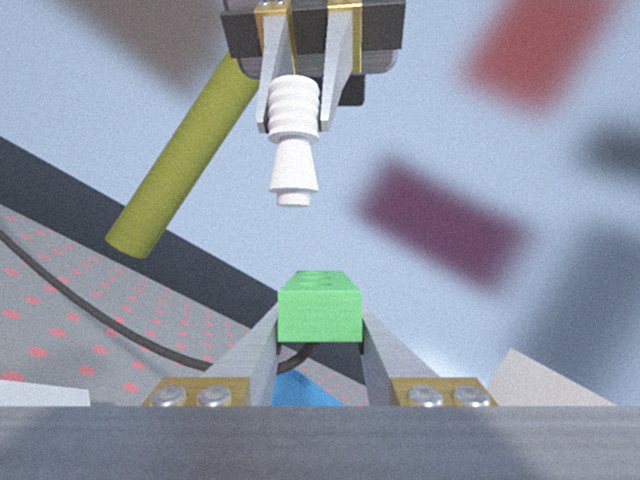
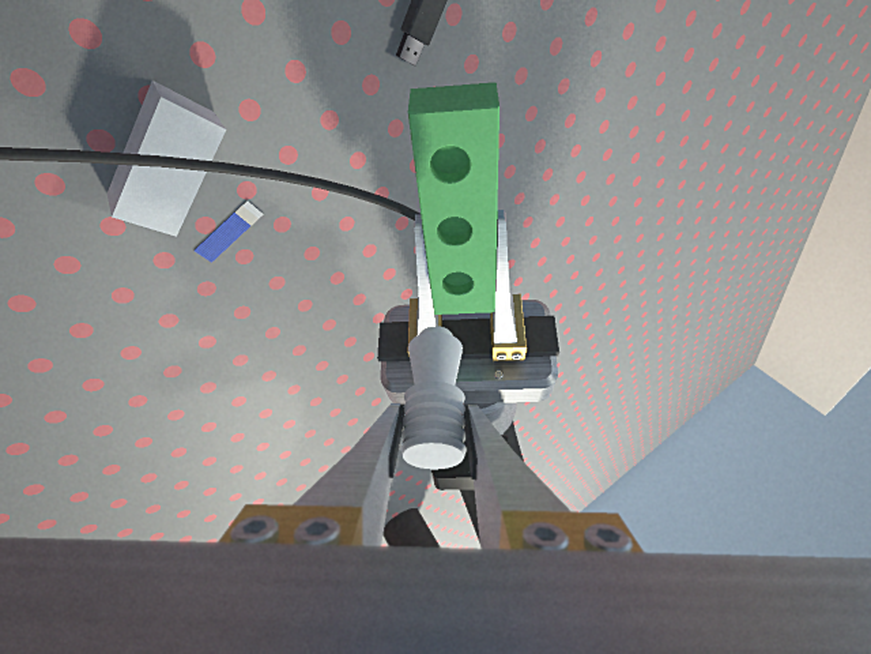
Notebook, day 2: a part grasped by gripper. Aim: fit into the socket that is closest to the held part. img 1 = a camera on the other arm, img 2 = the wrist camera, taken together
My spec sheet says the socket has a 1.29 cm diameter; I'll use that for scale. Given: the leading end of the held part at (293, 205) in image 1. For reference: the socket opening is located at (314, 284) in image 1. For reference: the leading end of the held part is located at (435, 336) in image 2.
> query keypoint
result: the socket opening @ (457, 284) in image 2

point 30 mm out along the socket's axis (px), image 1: (314, 203)
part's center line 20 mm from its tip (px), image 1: (293, 153)
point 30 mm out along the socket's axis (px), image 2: (458, 342)
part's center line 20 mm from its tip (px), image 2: (434, 383)
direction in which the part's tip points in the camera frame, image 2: [0.02, -0.77, 0.64]
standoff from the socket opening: 29.6 mm
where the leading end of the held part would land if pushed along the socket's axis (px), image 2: (436, 279)
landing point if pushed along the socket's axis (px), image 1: (293, 283)

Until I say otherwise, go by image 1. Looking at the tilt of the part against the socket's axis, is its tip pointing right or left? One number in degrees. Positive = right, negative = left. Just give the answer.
-0.2

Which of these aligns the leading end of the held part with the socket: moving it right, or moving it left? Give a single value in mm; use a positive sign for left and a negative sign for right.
-8.1

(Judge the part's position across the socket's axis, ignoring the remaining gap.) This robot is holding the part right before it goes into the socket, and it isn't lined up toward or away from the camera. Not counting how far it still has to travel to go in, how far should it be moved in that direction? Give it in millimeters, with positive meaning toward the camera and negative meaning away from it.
+3.6 mm

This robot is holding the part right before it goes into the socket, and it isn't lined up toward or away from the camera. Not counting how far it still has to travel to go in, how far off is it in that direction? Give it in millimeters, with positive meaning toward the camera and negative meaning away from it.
-3.6 mm

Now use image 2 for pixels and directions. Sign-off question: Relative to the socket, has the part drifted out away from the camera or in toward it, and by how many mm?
In toward the camera, 2.7 mm
